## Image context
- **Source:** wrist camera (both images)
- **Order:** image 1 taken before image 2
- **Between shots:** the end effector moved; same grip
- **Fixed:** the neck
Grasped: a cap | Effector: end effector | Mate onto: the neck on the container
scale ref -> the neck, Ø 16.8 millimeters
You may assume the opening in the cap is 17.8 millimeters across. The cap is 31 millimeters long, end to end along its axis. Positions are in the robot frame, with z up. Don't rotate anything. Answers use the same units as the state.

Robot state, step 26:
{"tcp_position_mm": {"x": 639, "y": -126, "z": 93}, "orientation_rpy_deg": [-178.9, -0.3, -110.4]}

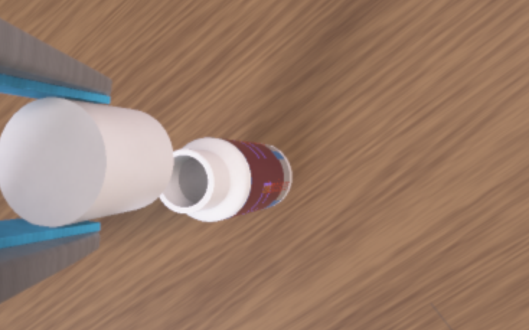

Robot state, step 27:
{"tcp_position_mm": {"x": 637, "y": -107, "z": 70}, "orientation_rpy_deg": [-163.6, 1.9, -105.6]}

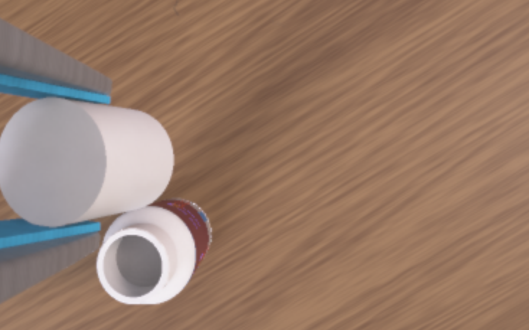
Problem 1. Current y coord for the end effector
-107 mm
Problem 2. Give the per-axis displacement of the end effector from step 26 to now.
{"x": -2, "y": 19, "z": -23}
